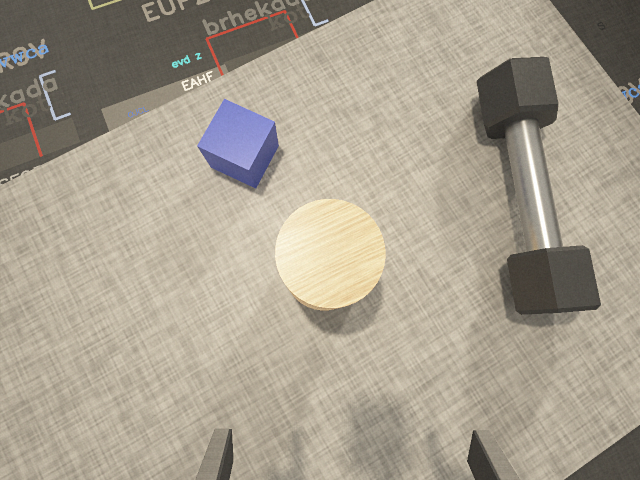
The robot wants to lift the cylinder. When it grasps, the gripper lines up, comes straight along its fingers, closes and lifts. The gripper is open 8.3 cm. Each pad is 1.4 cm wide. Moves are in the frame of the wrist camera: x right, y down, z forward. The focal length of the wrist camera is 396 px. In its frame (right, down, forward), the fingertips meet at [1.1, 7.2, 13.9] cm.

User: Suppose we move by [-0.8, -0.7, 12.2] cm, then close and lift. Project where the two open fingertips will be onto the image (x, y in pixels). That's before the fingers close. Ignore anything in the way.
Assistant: [261, 337] and [388, 339]

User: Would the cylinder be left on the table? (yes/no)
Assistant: yes
